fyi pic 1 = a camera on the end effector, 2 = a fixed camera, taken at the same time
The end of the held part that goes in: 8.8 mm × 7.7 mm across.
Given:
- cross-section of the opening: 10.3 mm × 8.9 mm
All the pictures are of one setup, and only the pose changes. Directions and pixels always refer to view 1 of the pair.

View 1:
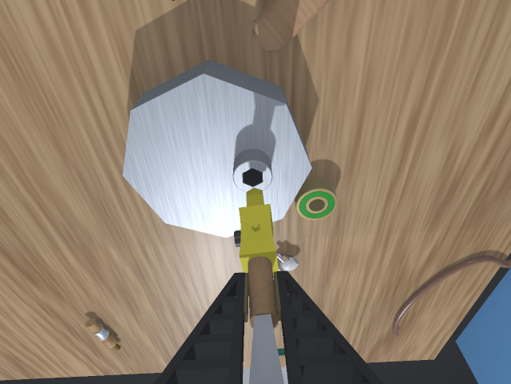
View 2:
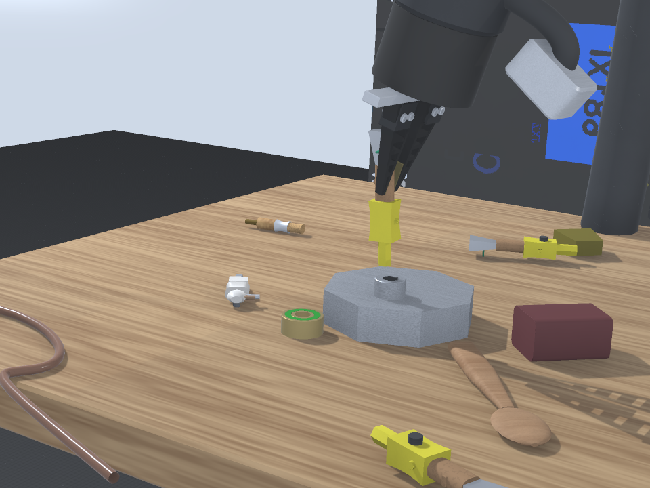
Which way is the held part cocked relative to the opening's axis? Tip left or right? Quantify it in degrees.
1.7° left

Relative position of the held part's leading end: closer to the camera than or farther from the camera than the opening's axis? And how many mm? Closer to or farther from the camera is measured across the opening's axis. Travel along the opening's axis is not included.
3.9 mm farther

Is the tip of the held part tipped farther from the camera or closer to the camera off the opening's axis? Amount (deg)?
2.5° closer

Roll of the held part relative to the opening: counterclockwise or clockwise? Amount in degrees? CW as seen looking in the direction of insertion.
5.1° counterclockwise

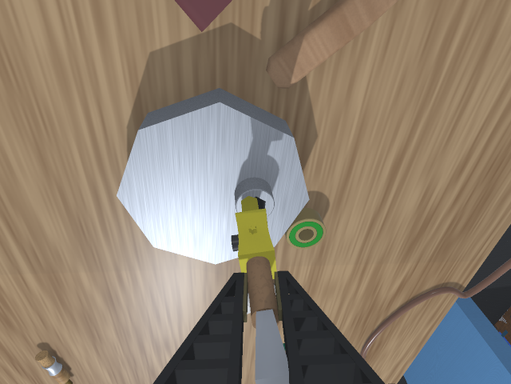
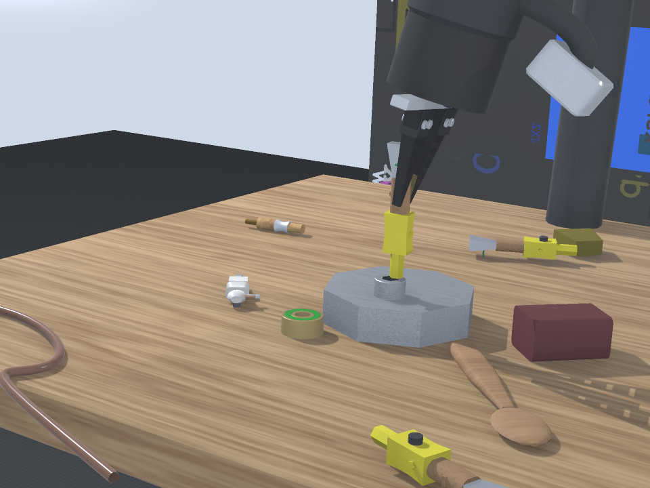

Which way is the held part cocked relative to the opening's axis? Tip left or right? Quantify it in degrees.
0.1° right

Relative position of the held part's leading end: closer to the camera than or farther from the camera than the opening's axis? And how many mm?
2.8 mm closer

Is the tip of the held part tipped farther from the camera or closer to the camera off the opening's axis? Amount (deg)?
0.3° closer

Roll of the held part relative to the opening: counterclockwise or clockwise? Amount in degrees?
11.4° counterclockwise

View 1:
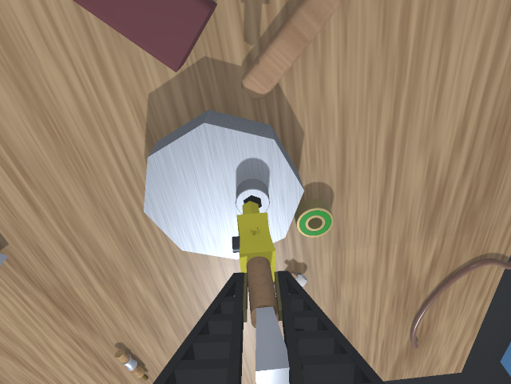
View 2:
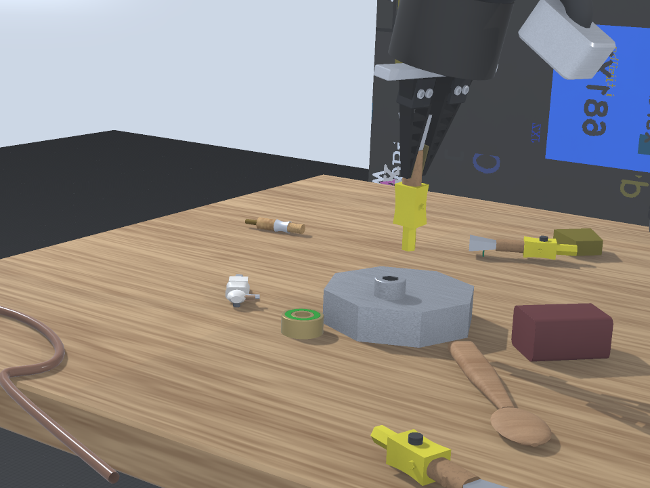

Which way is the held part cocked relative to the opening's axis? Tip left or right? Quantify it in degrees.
3.4° left

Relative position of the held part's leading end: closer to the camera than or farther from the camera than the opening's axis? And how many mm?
11.3 mm closer

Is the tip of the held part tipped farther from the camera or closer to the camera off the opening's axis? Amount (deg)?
1.8° farther

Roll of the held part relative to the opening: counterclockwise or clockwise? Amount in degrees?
5.7° clockwise
